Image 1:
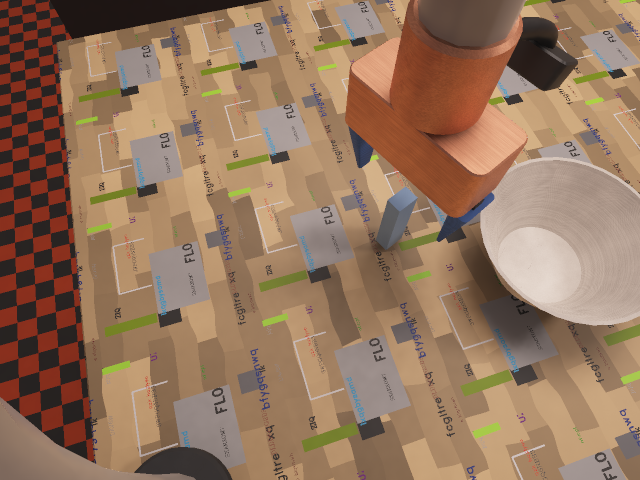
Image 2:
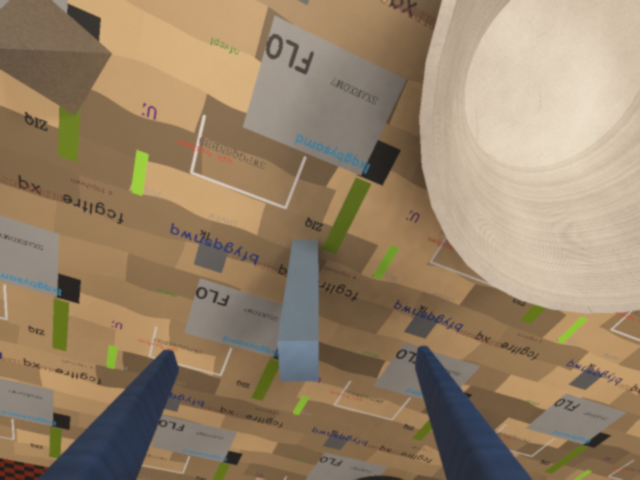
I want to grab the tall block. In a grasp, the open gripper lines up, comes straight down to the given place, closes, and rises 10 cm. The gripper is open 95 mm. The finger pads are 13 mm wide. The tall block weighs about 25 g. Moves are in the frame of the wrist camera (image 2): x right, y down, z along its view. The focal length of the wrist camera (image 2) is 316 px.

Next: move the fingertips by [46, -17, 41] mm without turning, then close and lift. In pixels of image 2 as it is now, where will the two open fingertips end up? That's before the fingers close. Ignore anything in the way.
[300, 298] and [481, 295]

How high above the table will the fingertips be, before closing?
36 mm

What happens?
A finger hits the tall block on the way in.

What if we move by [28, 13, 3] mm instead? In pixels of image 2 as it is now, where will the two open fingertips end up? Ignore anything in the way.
[248, 388] and [482, 385]

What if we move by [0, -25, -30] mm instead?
[131, 316] and [446, 311]

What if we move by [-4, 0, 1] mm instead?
[168, 358] and [405, 355]

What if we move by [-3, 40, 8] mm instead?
[176, 449] and [402, 445]
